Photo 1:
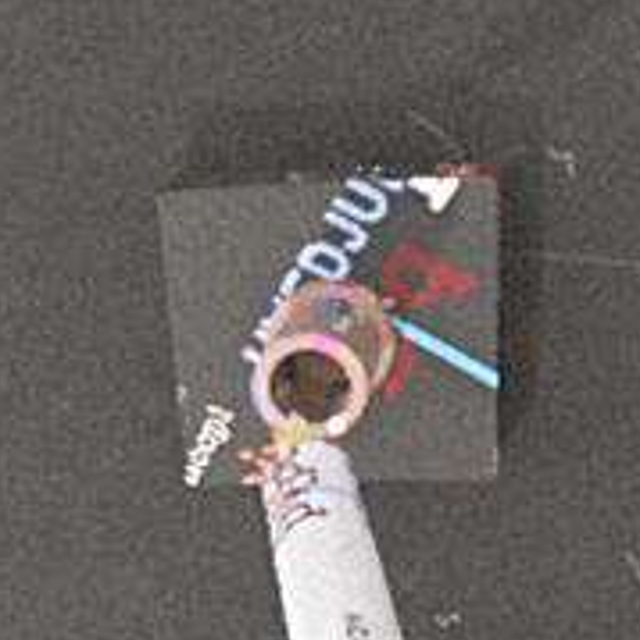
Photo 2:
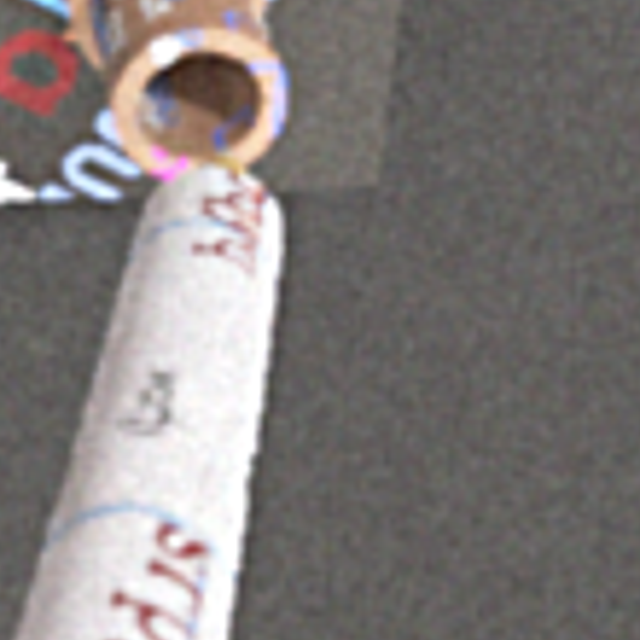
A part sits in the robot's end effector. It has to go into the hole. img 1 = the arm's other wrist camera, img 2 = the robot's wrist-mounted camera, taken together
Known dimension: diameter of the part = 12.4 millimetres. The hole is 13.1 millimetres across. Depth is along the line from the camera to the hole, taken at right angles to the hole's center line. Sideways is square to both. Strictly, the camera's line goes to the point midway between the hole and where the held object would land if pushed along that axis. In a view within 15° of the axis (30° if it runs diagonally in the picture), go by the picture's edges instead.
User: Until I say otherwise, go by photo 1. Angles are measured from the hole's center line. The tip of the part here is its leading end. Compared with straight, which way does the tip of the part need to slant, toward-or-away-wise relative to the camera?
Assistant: Away from the camera
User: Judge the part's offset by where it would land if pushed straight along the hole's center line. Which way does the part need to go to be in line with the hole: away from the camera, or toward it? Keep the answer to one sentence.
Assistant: It needs to go toward the camera.
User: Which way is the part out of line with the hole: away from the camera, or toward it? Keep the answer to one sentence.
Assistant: It is out of line away from the camera.
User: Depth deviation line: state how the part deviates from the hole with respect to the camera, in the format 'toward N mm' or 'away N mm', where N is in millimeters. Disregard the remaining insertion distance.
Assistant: away 1 mm
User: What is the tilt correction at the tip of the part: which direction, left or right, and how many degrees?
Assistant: Right, 17.3°
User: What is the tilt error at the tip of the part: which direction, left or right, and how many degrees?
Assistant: Left, 17.3°
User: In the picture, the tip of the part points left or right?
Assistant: left
